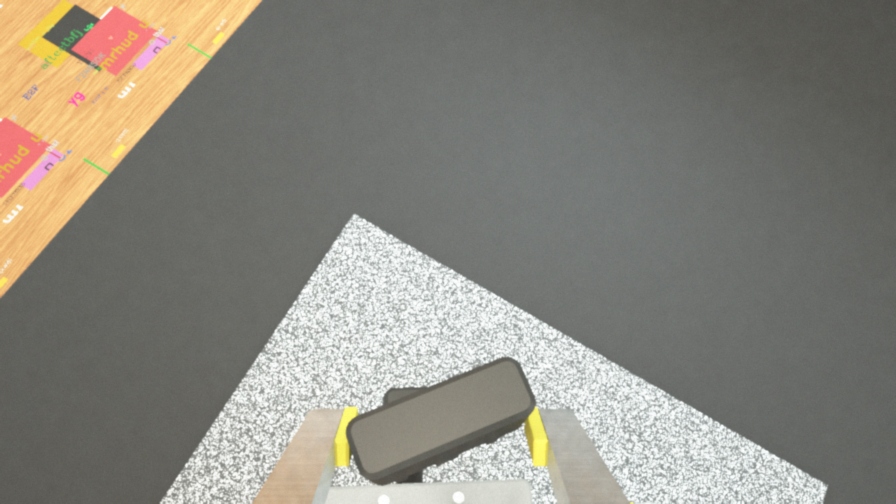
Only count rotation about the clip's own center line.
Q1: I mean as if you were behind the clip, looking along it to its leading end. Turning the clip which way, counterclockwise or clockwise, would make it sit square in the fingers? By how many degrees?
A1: Clockwise, 22 deg
